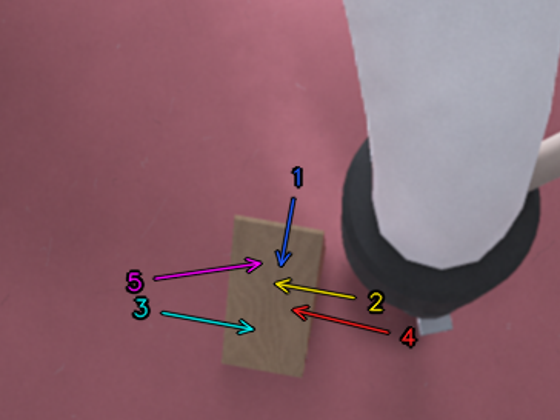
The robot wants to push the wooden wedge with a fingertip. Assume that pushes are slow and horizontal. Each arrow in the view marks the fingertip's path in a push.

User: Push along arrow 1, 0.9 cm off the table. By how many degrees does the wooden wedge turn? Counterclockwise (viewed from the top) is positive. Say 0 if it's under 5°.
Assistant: 0
